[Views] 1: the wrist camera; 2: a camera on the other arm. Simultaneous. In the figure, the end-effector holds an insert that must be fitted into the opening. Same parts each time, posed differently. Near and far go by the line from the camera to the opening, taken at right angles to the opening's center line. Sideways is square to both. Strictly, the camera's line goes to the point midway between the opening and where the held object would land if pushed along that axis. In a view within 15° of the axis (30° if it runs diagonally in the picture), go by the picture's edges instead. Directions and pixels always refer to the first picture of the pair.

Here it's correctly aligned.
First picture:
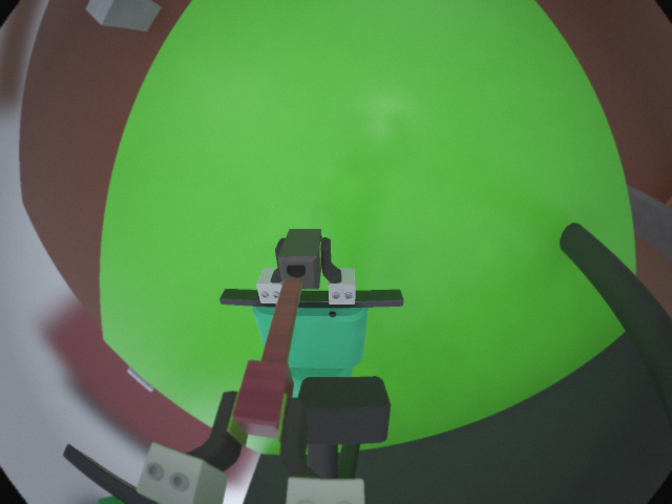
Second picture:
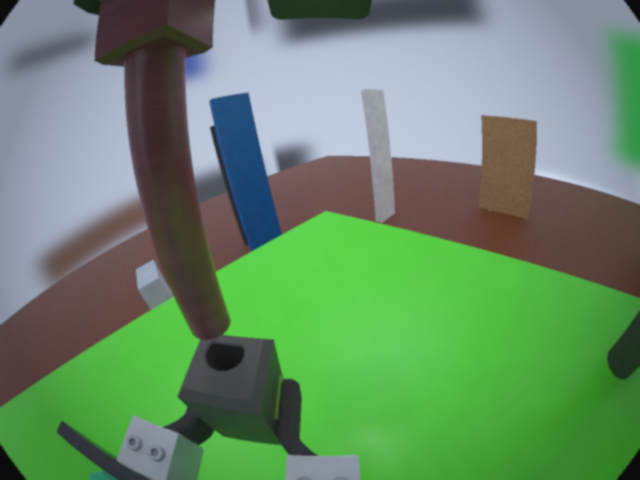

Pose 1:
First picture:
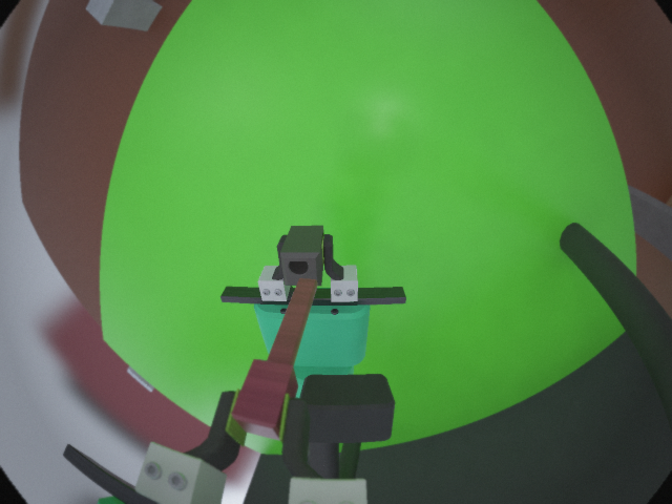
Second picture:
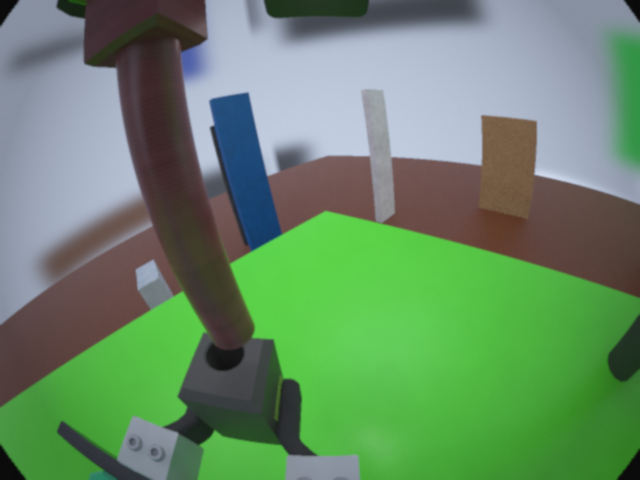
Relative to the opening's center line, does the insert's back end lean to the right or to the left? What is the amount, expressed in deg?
left, 6.2 deg

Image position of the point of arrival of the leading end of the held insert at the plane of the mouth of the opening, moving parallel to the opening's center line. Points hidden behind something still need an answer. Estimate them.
(310, 269)

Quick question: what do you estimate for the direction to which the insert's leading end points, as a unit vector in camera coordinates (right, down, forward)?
[0.12, -0.48, 0.87]

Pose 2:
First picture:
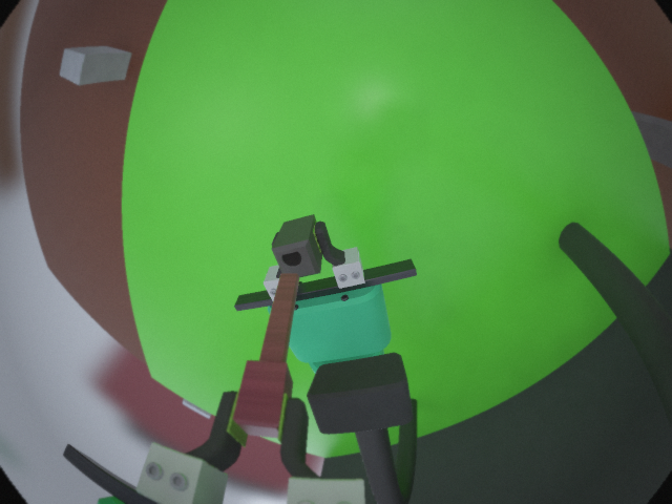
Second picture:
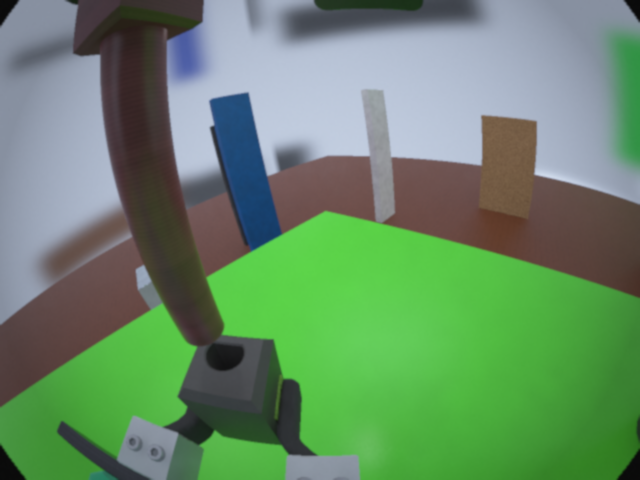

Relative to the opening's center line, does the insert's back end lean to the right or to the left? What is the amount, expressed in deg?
right, 1.5 deg

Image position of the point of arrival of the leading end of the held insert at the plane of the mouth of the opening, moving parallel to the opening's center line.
(293, 263)

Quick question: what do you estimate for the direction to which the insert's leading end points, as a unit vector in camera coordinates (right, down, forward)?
[-0.02, -0.52, 0.85]

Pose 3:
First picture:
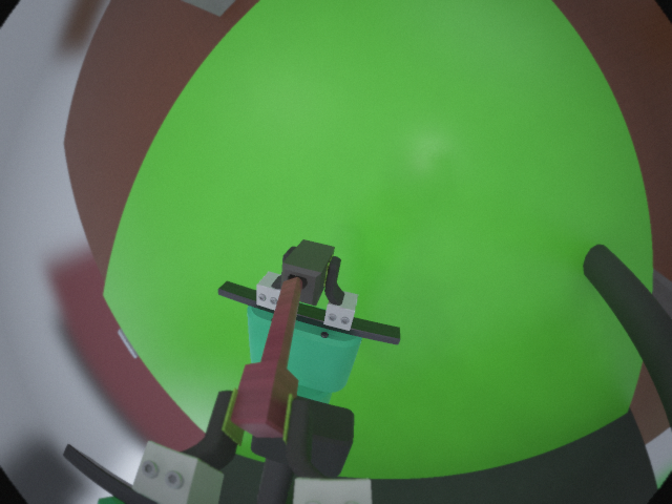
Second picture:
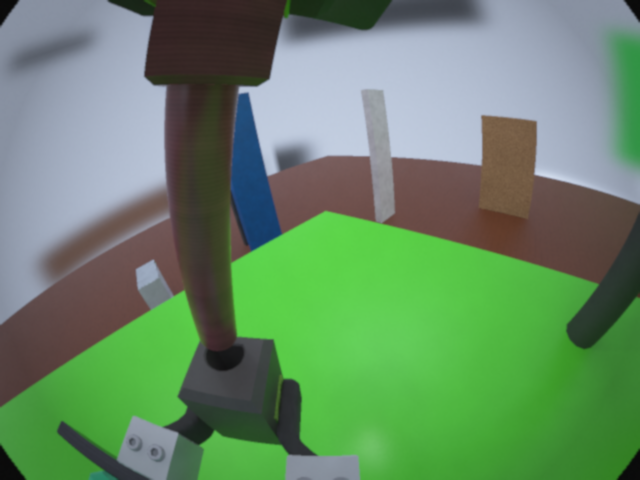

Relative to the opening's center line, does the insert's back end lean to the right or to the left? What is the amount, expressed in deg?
right, 11.9 deg

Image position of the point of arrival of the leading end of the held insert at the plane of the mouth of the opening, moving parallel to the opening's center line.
(296, 278)

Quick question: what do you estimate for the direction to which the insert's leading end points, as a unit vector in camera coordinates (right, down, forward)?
[0.00, -0.47, 0.88]

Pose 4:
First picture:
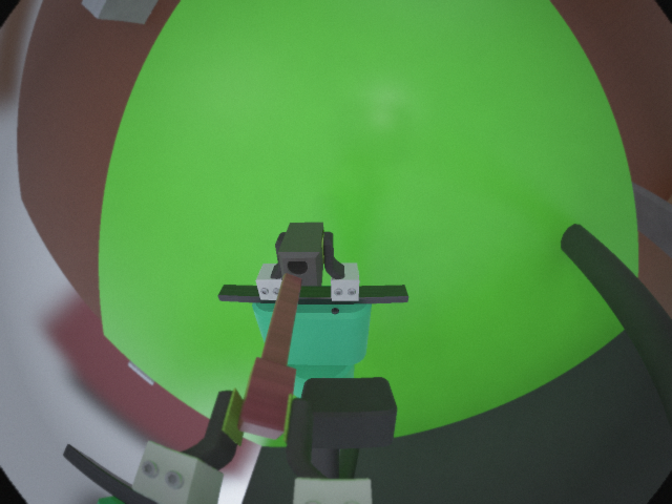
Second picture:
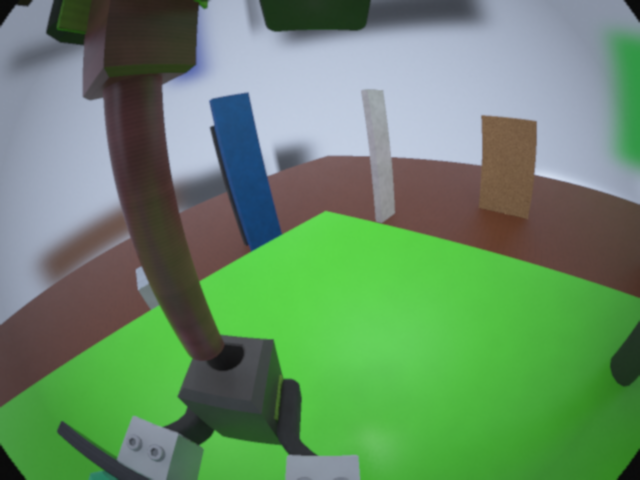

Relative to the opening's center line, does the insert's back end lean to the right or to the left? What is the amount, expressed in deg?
0.0 deg

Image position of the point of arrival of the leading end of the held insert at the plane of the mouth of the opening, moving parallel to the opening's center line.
(294, 271)

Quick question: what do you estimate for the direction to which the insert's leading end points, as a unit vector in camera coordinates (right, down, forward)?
[0.00, -0.51, 0.86]

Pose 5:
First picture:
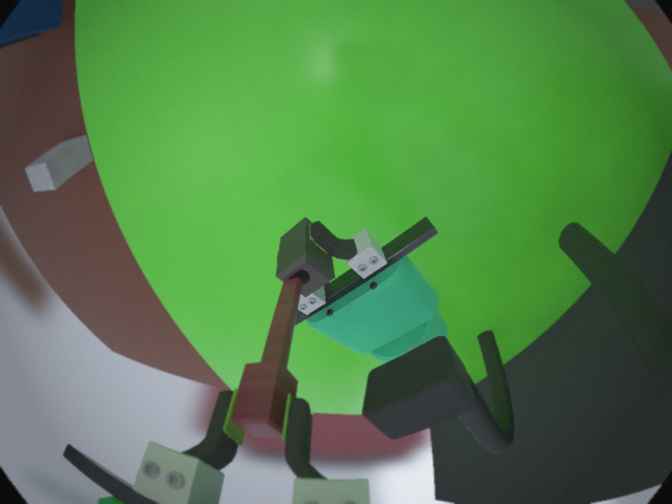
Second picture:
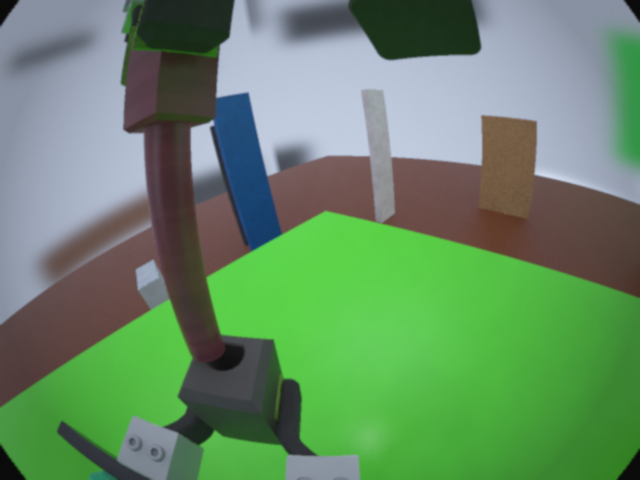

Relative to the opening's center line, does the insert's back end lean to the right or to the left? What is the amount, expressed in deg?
left, 7.2 deg

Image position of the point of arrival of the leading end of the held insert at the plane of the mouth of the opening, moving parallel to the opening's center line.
(292, 282)

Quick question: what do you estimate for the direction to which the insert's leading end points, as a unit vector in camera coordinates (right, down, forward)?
[0.00, -0.47, 0.88]
